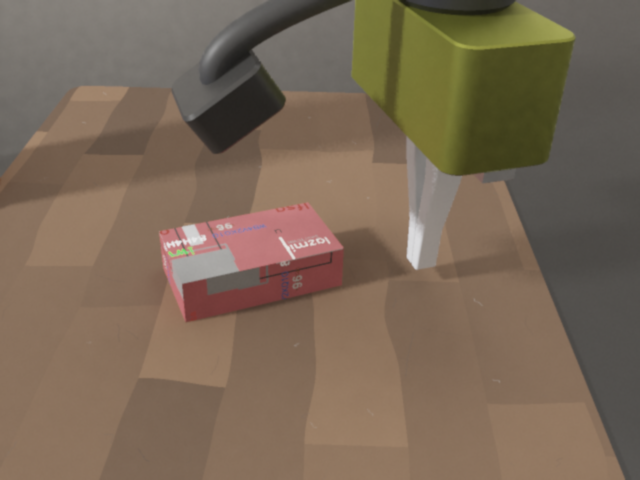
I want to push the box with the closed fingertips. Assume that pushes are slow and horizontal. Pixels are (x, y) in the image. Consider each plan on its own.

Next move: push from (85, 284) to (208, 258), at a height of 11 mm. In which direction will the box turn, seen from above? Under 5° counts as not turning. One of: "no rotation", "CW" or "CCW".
CW

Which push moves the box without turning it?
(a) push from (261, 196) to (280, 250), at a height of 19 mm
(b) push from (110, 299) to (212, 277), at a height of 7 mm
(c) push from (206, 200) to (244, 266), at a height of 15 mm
(b)

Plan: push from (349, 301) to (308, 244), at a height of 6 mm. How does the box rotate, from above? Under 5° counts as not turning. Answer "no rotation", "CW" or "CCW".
CCW
